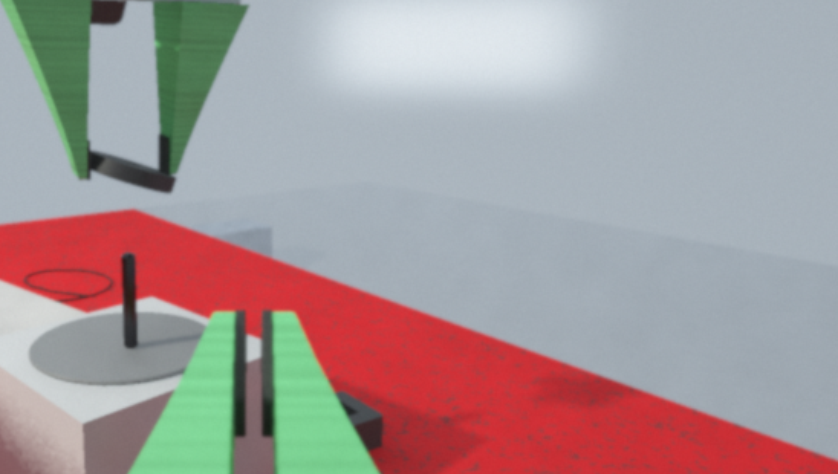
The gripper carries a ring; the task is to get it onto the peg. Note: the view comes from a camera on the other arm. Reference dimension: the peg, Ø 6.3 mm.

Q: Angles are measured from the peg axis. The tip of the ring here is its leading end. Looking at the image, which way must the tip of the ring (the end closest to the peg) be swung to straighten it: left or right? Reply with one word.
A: right

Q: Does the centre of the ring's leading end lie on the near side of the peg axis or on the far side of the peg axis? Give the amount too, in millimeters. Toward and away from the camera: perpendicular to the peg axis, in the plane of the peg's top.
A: Hard to tell from this view: probably between 1.0 mm to the near side and 11.0 mm to the far side. A closer look or another angle would help.

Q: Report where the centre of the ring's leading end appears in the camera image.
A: (128, 179)

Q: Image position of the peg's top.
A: (128, 253)

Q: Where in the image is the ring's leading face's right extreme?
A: (171, 192)

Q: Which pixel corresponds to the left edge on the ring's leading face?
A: (85, 166)

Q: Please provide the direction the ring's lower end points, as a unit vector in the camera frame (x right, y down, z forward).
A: [-0.31, 0.95, 0.05]

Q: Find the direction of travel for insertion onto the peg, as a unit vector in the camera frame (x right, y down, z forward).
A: [0.00, 0.99, 0.17]

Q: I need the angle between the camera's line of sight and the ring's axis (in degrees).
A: 85 degrees

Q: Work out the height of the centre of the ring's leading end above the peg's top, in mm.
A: 32.2 mm

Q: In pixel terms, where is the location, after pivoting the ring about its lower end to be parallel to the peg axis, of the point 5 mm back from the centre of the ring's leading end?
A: (128, 168)

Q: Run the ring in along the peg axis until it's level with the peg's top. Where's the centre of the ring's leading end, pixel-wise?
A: (130, 252)

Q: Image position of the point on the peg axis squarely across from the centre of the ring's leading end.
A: (126, 180)
